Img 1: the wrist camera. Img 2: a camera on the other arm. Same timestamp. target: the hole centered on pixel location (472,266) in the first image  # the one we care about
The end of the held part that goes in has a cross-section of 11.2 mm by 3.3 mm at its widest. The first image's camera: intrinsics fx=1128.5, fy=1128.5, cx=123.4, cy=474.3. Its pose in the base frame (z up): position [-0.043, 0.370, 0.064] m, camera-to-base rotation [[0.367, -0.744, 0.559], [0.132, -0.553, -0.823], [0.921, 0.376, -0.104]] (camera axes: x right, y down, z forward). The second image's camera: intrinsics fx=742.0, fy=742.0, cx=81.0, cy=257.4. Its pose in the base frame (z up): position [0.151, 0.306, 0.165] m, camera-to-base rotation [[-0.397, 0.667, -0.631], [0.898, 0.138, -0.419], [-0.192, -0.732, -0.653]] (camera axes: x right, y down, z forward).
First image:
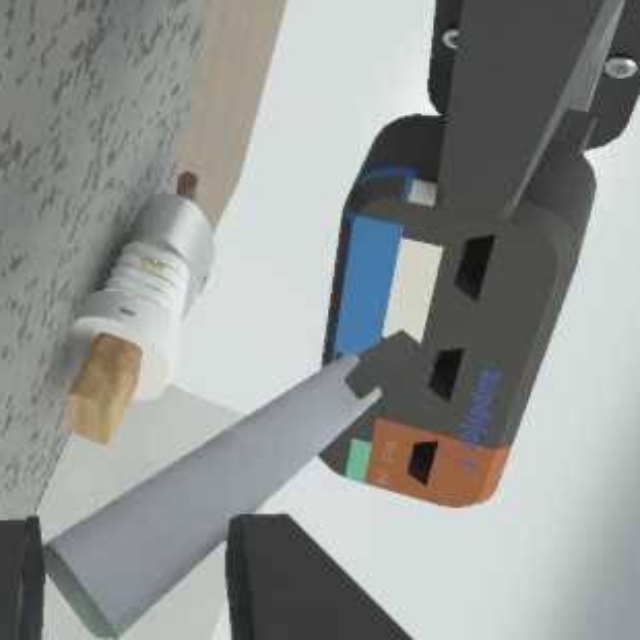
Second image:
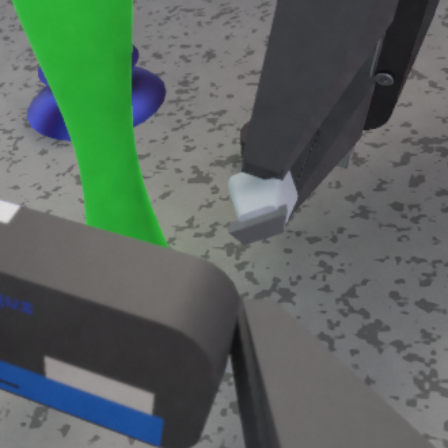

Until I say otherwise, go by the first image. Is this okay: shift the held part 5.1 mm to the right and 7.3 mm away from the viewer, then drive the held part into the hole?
No. Tilt the held part's rear end 28 deg to the right and 11 deg toward the viewer, pivoting on its leading end. Roll it 31 deg anticlockwise, as seen from its rear end. Then make that move, and slide it straight in.
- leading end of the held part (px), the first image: (396, 348)
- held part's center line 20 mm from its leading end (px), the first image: (263, 449)
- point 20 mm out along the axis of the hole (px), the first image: (436, 371)
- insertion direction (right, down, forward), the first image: [0.39, -0.73, 0.56]
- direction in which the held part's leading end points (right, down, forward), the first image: [0.78, -0.57, 0.25]
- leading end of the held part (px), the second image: (260, 231)
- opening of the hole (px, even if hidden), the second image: (178, 298)
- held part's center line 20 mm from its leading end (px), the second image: (261, 210)
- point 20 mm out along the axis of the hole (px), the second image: (213, 220)
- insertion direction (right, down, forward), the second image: [-0.40, 0.65, -0.65]
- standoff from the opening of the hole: 25.6 mm
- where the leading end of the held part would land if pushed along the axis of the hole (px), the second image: (221, 331)
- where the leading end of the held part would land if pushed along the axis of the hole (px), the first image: (448, 210)
